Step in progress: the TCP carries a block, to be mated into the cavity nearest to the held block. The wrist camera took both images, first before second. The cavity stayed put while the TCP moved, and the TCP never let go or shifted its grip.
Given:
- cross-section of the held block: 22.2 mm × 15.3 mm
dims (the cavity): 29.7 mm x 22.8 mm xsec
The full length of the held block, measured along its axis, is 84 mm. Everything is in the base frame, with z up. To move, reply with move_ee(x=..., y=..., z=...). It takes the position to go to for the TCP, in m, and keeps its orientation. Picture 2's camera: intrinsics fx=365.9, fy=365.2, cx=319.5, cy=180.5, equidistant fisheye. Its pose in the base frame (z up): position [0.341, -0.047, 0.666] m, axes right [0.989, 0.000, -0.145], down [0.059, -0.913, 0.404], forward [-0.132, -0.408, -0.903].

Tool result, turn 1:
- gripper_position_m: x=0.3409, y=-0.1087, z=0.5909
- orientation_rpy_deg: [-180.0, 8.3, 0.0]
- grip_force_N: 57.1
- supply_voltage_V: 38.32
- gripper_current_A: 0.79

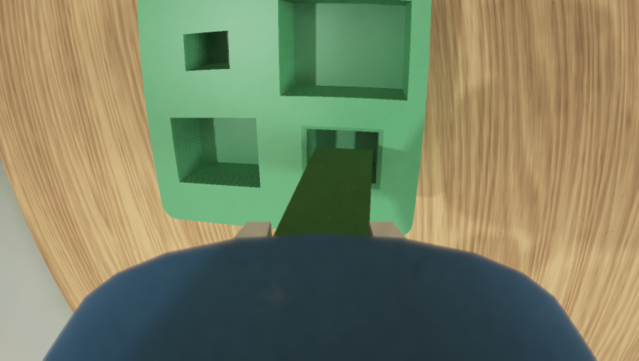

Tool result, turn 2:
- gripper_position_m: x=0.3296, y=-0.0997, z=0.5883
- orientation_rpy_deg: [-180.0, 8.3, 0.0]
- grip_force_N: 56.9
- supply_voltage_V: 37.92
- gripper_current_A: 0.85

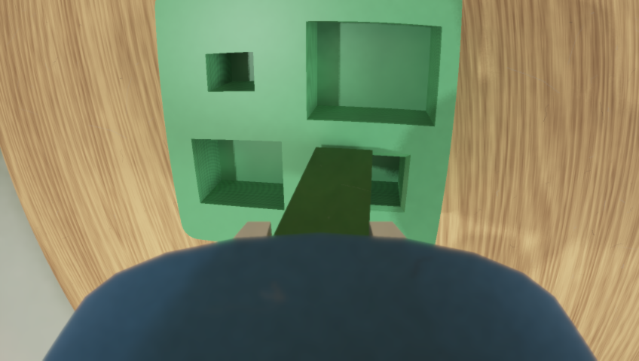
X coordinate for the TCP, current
0.3296 m

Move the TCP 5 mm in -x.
move_ee(x=0.3246, y=-0.0997, z=0.5883)

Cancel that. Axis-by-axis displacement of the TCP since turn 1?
x=-0.0113, y=0.0090, z=-0.0026

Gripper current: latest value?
0.85 A
